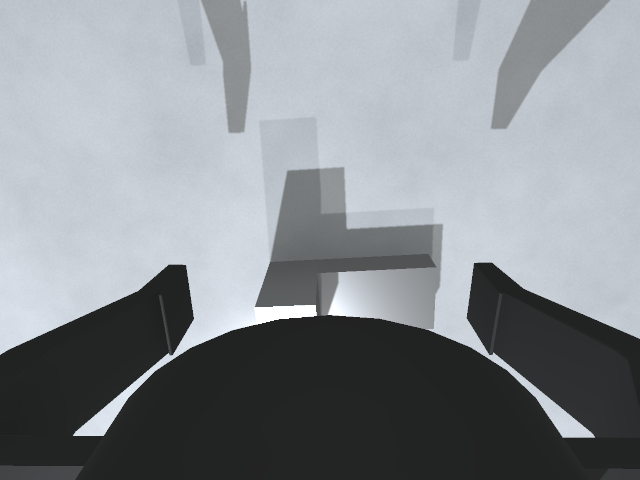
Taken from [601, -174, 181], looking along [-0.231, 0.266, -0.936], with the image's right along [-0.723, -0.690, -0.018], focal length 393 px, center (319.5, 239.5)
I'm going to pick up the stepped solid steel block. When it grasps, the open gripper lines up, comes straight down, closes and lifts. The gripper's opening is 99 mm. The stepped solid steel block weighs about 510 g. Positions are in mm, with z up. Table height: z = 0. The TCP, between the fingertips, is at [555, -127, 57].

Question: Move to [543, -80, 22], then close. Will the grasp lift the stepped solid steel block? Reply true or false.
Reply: true

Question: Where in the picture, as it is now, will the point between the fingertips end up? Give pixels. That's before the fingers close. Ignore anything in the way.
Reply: [279, 334]
